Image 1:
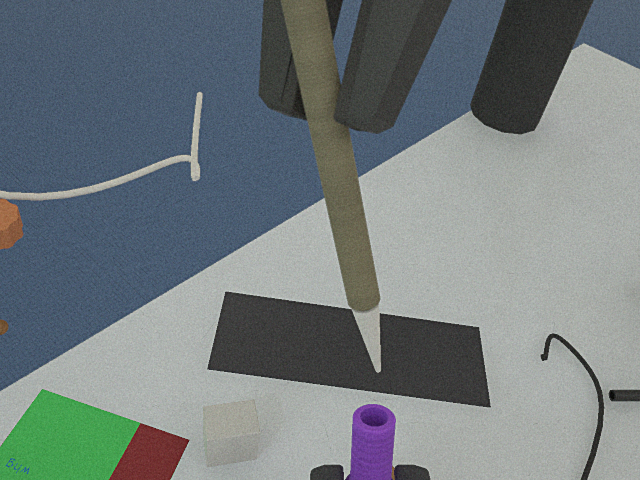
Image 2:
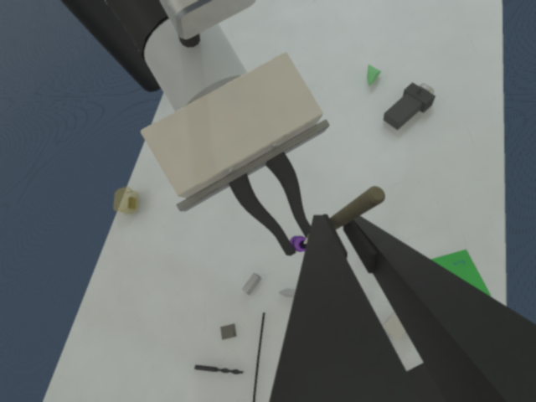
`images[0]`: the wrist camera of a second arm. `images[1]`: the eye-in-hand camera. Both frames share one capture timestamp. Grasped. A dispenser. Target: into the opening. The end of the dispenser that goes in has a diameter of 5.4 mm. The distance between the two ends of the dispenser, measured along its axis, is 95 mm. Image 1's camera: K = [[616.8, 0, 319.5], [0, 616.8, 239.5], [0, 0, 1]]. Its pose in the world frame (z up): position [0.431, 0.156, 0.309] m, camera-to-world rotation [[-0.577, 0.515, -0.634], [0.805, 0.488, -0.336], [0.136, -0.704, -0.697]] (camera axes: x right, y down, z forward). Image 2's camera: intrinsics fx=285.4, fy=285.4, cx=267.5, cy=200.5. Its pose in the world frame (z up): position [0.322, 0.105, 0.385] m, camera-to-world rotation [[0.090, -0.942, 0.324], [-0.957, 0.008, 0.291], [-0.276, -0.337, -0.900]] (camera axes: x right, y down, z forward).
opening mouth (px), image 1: (374, 416)
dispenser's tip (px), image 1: (378, 370)
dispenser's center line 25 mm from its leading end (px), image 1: (357, 269)
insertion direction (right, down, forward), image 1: [-0.01, 0.91, 0.42]
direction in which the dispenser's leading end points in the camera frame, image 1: [0.20, 0.84, 0.50]
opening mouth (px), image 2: (303, 244)
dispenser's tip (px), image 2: (304, 242)
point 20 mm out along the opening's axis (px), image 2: (307, 245)
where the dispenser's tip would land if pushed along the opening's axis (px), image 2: (302, 242)
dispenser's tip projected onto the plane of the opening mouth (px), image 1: (375, 422)
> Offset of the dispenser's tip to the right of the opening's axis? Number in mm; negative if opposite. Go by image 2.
-1.0
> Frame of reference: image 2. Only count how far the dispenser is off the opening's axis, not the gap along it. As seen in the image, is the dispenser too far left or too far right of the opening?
Too far left
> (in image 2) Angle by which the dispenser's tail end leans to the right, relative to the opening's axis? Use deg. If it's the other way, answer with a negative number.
+7
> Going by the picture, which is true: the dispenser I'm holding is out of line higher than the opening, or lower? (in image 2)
higher
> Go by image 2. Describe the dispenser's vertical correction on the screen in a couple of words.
Move it down
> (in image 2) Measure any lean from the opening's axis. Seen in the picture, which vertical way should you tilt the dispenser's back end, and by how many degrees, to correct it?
Down, 11°
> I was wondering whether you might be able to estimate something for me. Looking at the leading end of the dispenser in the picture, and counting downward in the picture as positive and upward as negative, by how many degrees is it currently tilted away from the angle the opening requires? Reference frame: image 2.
+11°
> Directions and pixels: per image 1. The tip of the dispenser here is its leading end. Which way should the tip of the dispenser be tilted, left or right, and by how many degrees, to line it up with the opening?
Left, 11 degrees
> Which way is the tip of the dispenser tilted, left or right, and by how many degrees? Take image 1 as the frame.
Right, 11 degrees
